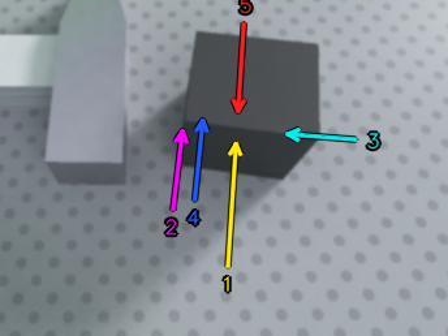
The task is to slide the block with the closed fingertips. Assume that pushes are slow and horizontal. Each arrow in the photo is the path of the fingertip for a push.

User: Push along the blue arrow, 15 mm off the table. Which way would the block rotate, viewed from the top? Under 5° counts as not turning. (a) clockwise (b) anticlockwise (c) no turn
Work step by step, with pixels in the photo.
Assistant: The push goes from [194, 200] to [202, 120].
In the photo, it goes mostly up.
The center of mass is at [242, 109]. Projected to the push's height, it's at [238, 118].
The push's line passes left of the center of mass.
Pushing up, left of the center of mass, turns it clockwise.
Answer: a
